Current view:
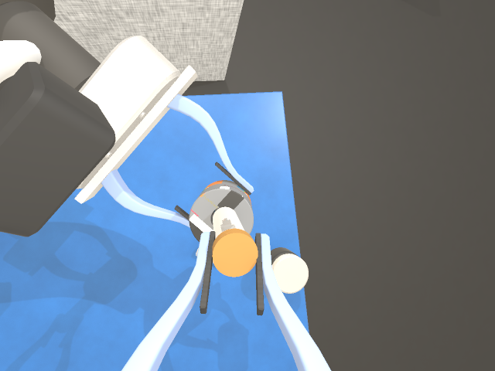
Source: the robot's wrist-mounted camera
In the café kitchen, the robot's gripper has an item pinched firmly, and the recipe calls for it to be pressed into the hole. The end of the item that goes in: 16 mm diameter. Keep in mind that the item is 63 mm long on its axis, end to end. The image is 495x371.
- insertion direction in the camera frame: [-0.03, -0.17, 0.99]
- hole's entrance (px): (223, 218)
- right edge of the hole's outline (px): (235, 221)
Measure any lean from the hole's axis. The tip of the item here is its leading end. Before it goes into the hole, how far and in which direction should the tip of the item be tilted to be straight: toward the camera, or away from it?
4.2° toward the camera
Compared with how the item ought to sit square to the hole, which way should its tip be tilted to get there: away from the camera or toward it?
Toward it
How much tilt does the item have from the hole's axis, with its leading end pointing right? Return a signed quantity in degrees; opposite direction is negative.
-6.5
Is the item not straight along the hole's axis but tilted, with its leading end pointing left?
yes
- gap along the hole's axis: 3.3 mm
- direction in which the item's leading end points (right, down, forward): [-0.16, -0.12, 0.98]
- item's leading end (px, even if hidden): (224, 218)
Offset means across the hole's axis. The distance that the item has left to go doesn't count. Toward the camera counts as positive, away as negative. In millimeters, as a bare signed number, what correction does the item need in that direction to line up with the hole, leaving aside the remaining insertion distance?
-1.6
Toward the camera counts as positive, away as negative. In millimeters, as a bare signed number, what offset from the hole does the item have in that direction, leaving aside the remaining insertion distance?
1.6
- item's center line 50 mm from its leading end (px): (232, 244)
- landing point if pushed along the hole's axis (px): (225, 217)
